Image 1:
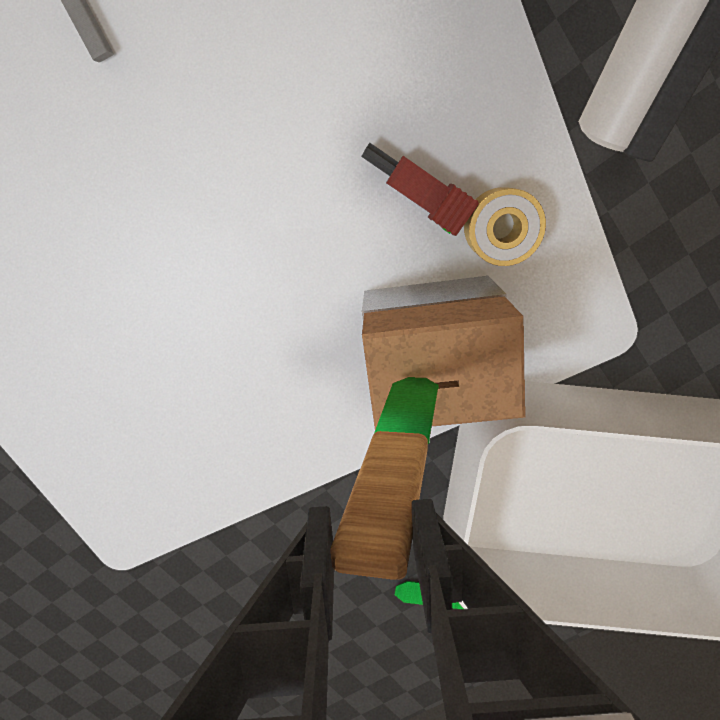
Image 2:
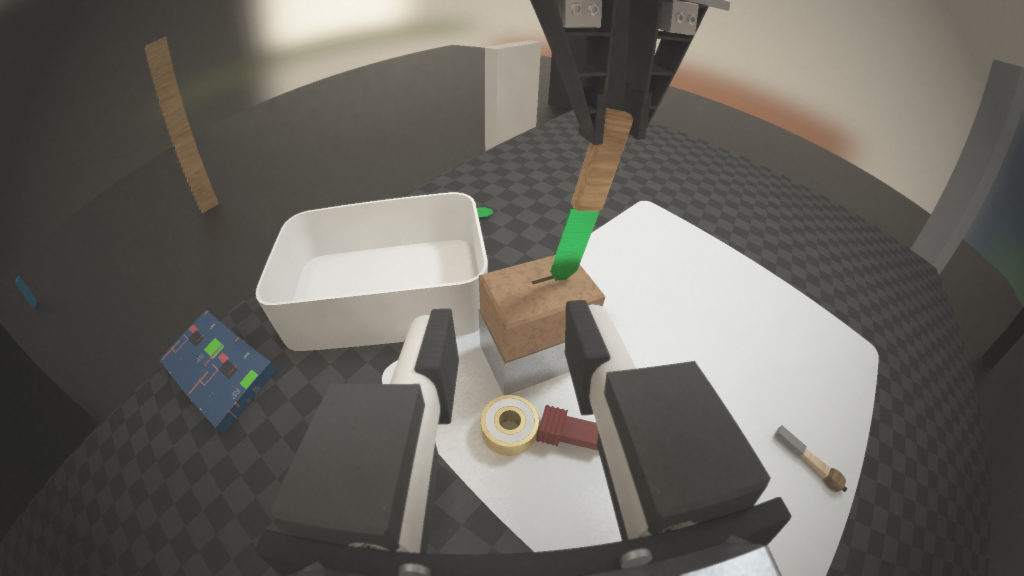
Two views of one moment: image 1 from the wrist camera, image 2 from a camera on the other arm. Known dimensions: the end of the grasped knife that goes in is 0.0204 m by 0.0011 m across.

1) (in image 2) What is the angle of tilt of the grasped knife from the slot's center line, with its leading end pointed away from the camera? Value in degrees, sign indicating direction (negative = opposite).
-5
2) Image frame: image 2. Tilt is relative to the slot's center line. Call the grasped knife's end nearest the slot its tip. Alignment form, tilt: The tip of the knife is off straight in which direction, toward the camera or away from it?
The tip is off straight by 5° toward the camera.
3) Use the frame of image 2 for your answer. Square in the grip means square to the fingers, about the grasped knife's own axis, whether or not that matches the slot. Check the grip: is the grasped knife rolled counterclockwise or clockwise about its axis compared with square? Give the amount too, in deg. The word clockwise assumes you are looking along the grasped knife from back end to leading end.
1 deg clockwise
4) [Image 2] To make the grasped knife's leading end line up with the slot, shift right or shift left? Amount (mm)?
9.3 mm left
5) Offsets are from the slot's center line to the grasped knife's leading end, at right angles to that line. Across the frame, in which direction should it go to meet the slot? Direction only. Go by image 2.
left
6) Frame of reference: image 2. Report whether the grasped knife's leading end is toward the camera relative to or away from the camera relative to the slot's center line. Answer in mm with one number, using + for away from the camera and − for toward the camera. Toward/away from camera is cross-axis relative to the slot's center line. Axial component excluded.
-0.2
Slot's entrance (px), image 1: (434, 386)
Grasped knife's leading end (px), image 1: (417, 377)
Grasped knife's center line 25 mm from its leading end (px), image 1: (410, 402)
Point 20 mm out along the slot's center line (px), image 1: (439, 405)
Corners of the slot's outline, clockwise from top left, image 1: (410, 385), (459, 380), (459, 386), (410, 391)
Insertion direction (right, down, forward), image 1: [0.04, -0.36, 0.93]
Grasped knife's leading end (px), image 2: (560, 280)
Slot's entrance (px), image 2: (547, 278)
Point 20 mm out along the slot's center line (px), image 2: (549, 256)
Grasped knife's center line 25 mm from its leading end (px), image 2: (571, 250)
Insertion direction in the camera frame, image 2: [-0.03, 0.72, 0.70]
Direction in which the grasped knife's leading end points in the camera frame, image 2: [-0.19, 0.75, 0.63]
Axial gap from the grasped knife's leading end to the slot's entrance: 0.9 mm
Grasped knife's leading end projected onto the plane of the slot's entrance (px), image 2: (560, 281)
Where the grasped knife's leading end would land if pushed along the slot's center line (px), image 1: (417, 377)
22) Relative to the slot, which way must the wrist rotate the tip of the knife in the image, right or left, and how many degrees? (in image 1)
Left, 10 degrees
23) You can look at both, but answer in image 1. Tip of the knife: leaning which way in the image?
Right
